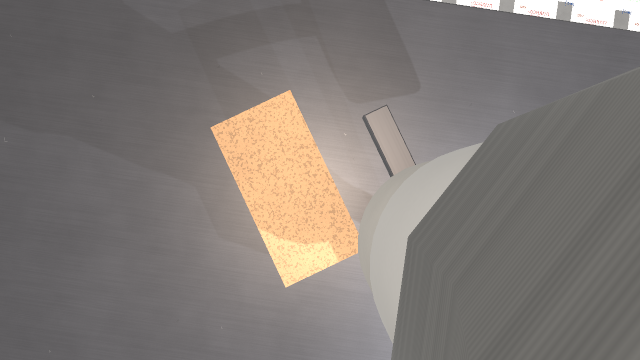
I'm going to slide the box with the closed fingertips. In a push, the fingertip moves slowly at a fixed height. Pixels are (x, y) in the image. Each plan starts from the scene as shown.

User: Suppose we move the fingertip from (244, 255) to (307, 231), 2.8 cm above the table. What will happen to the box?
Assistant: It slides, and turns counterclockwise by about 25° (seen from above).

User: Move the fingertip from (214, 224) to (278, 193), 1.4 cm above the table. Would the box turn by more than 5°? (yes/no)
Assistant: no

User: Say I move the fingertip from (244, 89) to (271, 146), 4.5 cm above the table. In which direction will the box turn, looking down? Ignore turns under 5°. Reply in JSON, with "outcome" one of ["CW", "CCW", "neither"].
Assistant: {"outcome": "neither"}

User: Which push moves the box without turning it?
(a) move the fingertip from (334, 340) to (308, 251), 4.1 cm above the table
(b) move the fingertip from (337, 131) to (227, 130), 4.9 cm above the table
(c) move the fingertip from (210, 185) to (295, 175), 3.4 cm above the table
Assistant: (a)

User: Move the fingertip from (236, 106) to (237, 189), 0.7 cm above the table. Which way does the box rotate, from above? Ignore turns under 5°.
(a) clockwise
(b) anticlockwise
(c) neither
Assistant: b

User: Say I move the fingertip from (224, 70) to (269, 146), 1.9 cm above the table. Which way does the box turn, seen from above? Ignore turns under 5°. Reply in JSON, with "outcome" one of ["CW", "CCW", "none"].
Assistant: {"outcome": "none"}

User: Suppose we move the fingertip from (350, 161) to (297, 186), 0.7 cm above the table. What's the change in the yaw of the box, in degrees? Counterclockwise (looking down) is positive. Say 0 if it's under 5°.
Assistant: 0

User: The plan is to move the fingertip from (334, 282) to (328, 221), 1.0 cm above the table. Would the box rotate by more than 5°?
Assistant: Yes

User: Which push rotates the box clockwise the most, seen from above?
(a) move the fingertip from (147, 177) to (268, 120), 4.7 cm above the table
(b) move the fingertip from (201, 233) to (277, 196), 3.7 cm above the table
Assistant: (a)
